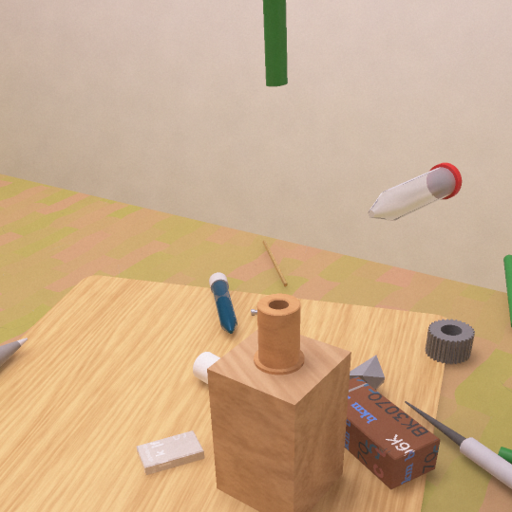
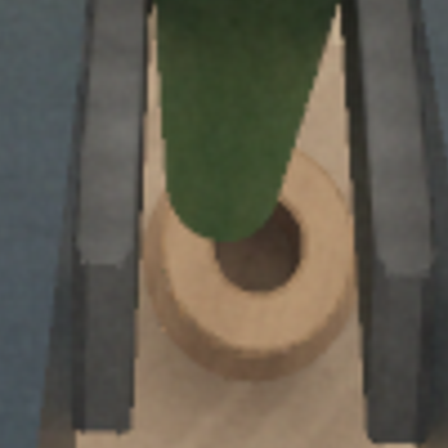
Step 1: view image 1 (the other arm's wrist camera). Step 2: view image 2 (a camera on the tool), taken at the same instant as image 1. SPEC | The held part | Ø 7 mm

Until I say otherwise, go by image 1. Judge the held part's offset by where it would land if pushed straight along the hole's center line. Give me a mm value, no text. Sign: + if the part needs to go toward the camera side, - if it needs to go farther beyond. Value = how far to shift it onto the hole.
-4
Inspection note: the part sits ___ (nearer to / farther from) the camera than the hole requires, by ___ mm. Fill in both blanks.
Nearer to, 4 mm
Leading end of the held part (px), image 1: (276,84)
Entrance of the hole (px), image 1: (278,303)
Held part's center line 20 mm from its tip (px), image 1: (274,15)
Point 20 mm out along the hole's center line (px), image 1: (278,258)
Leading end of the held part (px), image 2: (223,178)
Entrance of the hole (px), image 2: (258,243)
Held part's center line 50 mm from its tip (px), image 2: (237,52)
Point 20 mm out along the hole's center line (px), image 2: (264,229)
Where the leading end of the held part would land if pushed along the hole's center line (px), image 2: (210,254)
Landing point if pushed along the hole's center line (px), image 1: (277,309)
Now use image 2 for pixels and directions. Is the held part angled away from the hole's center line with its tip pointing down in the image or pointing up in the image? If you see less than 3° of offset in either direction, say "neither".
neither
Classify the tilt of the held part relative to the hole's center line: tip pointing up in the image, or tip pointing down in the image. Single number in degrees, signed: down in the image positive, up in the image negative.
1.4
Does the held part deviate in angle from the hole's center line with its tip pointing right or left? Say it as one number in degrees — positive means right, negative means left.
0.0
